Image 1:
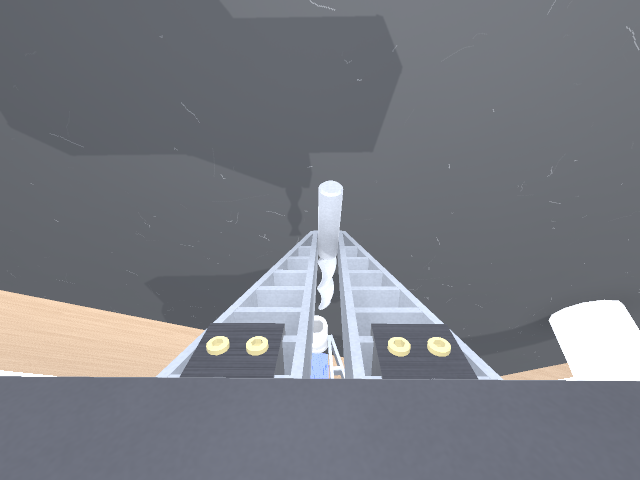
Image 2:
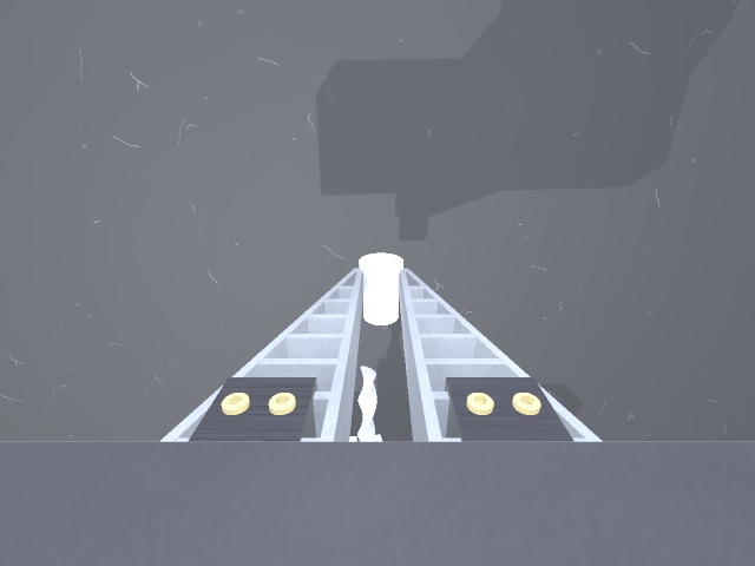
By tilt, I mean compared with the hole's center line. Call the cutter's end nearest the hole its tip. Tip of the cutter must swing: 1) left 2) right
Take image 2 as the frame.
1
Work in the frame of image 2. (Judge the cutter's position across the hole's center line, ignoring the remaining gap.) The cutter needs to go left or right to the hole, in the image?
Right
